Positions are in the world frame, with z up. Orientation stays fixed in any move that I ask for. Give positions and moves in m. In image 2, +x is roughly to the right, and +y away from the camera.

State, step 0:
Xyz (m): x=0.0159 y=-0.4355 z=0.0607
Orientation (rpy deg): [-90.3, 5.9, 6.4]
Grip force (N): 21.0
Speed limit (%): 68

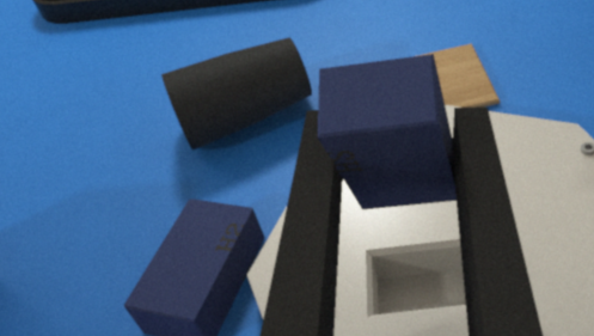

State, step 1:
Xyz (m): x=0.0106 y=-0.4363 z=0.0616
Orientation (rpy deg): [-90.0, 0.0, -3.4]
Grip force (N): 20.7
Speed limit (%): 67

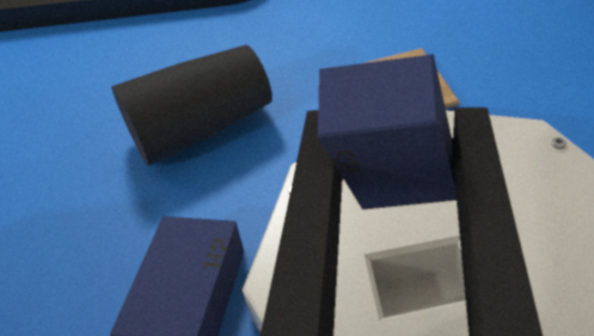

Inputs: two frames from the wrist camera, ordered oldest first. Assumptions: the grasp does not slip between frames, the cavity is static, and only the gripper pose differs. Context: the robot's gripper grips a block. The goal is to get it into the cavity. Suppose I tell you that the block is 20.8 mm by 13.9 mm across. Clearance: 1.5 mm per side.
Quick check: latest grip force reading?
20.7 N
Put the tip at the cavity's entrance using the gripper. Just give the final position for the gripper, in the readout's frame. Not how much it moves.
x=0.0139 y=-0.4380 z=0.0259
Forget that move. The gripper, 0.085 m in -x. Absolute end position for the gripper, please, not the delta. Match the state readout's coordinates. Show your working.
Now at x=0.0106 y=-0.4363 z=0.0616
Move by x=-0.0850 y=0.0000 z=0.0000
x: 0.0106 - 0.0850 = -0.0744
y: -0.4363 + 0.0000 = -0.4363
z: 0.0616 + 0.0000 = 0.0616
=> x=-0.0744 y=-0.4363 z=0.0616
